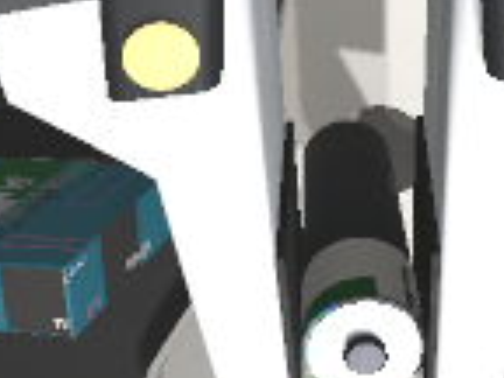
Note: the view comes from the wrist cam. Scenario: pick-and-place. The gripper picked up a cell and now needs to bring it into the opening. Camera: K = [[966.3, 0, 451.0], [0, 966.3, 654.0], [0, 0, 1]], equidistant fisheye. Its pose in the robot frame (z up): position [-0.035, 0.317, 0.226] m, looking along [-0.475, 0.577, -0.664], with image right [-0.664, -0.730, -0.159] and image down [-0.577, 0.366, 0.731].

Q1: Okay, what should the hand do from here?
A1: Tilt the cell's back end 16.2 degrees left and 3.5 degrees up in the image, pivoting on its leading end. Move the cell 3 mm right. Then push it straight in.
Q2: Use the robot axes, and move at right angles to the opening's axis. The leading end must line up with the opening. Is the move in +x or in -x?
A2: -x
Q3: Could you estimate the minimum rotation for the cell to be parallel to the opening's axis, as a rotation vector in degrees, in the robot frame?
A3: [-10, 14, 0]
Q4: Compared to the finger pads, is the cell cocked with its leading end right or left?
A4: left
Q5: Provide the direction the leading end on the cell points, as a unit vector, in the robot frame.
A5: [0.23, 0.16, -0.96]
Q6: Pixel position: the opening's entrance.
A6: [381, 151]
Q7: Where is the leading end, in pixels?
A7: [346, 158]
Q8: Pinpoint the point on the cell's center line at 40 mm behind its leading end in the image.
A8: [362, 326]
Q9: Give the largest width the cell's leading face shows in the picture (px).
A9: 84 px
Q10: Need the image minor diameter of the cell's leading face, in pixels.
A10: 74 px
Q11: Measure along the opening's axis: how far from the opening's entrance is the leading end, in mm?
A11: 4 mm
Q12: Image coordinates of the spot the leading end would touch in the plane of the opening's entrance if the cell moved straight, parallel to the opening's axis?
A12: [353, 149]
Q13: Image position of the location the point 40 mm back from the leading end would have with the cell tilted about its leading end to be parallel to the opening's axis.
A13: [231, 305]
